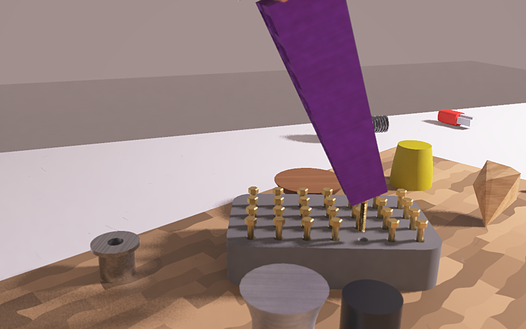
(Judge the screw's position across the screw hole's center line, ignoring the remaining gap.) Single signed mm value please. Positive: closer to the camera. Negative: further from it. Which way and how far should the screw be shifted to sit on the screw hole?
-1.7

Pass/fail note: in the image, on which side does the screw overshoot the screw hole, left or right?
Left

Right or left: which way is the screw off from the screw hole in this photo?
It's off to the left.
